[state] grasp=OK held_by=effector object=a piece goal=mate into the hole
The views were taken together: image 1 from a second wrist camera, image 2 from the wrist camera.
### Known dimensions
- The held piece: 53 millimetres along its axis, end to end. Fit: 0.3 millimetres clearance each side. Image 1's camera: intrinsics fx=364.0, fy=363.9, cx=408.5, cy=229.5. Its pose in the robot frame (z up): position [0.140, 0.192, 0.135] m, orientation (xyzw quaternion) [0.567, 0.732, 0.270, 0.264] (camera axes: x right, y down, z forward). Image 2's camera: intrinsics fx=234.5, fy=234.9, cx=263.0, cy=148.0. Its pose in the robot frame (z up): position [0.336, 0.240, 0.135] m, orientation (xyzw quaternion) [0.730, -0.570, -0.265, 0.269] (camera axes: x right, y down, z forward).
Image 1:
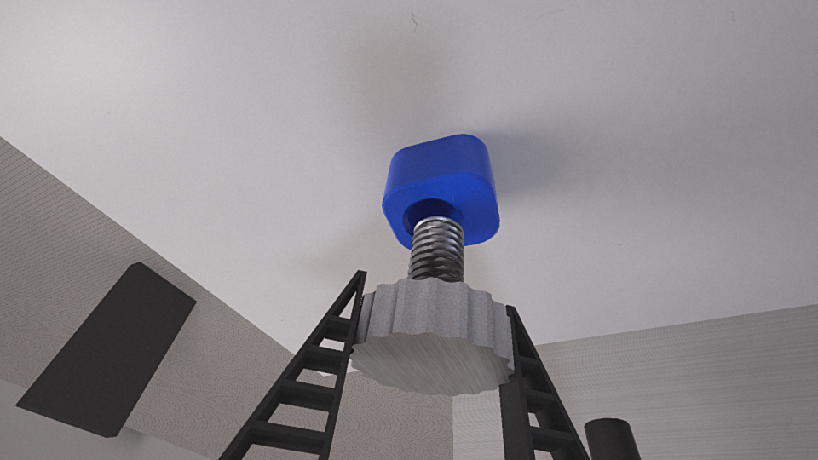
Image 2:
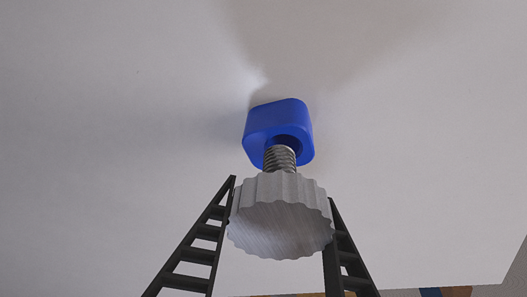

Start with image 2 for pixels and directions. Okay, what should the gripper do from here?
Tilt the piece's tail end 5 degrees further from the camera, pivoting on its tip. Move the piece 2.3 mm to the right. Then slide it straight in.
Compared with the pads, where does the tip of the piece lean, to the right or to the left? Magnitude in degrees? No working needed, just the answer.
0 degrees
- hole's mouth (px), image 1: [433, 221]
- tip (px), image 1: [438, 232]
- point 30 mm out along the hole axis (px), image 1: [430, 281]
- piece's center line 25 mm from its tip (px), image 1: [434, 287]
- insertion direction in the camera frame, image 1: [0.08, -0.69, 0.71]
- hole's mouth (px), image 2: [283, 148]
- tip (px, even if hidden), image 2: [279, 156]
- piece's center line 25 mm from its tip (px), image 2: [279, 186]
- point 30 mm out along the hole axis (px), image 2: [282, 187]
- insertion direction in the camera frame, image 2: [0.08, -0.69, 0.71]
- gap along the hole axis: 6.2 mm
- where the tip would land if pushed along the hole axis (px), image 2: [279, 148]
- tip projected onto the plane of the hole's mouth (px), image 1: [439, 221]
